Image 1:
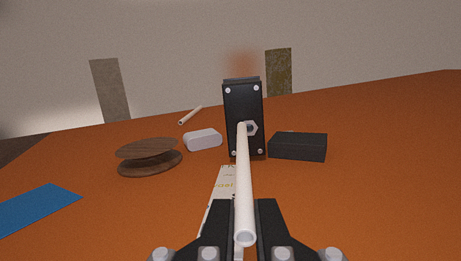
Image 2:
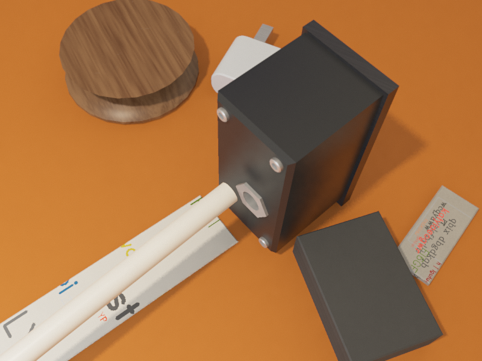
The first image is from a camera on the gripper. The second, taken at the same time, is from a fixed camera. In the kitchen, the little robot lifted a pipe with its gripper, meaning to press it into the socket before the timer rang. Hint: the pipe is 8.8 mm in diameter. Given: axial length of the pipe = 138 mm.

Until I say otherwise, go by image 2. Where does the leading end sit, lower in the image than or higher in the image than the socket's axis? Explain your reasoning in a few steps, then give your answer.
Leading end at [229, 191], socket at [250, 201]
Gap along the axis ≈ 4.9 mm
Pushed straight in, it lands at [239, 184]
Its miss has a component of 20.1 px up in the image
Scale that way ≈ 2.61 px/mm
Offset = 20.1 / 2.61 = 7.7 mm
Answer: higher
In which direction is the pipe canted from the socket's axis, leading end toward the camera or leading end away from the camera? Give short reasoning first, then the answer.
If it were straight, the pipe would be seen about 71° from end-on
It's seen about 73° from end-on
Its back end leans 73 - 71 = 2° away from the camera, so its leading end points toward the camera
Answer: toward
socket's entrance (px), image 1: [249, 128]
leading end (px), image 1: [241, 126]
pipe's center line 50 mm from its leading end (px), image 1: [242, 147]
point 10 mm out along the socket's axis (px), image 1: [249, 131]
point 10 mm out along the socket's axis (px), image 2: [231, 216]
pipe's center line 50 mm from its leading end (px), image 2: [121, 276]
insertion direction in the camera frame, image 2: [0.75, -0.57, 0.35]
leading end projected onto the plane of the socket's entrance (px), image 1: [241, 124]
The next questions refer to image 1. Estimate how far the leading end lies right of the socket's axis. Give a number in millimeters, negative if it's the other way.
-6.7
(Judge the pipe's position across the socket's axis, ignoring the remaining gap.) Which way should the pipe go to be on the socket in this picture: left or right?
right
